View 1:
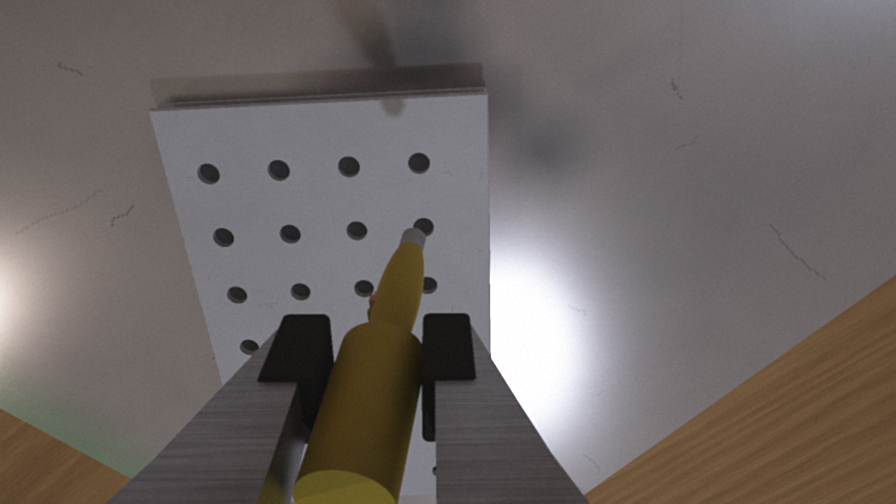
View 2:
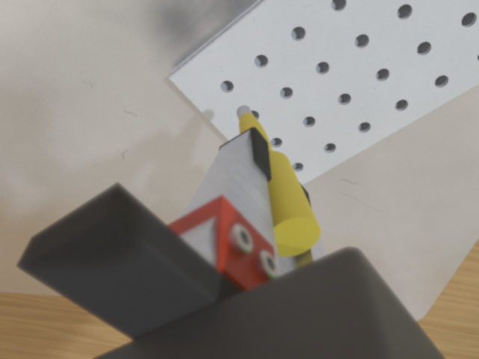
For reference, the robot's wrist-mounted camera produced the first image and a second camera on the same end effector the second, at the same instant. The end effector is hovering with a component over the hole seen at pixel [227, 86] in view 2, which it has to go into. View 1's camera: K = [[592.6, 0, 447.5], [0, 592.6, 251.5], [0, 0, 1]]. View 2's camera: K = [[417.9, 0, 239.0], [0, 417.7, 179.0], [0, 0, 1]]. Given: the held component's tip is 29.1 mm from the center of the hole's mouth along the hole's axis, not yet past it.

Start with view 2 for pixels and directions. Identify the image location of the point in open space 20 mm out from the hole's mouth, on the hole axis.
(225, 109)
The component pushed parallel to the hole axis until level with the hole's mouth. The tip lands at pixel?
(242, 78)
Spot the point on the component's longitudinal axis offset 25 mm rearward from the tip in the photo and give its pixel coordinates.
(258, 149)
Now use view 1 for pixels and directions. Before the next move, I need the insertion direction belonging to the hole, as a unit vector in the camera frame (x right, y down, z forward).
[-0.02, -0.44, 0.90]
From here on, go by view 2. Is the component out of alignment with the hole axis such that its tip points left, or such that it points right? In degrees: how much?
11 deg left
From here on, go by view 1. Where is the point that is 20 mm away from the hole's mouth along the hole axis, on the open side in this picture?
(417, 190)
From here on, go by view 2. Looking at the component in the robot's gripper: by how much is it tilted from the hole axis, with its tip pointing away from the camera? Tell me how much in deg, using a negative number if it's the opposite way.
0
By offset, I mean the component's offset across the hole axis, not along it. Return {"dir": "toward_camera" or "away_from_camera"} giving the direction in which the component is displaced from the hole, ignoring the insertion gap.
{"dir": "toward_camera"}
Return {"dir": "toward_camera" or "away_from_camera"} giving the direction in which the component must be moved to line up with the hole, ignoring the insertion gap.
{"dir": "away_from_camera"}
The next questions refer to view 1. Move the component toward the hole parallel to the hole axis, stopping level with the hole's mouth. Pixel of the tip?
(416, 191)
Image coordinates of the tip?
(413, 237)
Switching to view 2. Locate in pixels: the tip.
(243, 111)
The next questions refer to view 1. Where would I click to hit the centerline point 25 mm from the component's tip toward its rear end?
(395, 309)
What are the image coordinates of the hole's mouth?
(419, 163)
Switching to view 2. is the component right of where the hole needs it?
yes
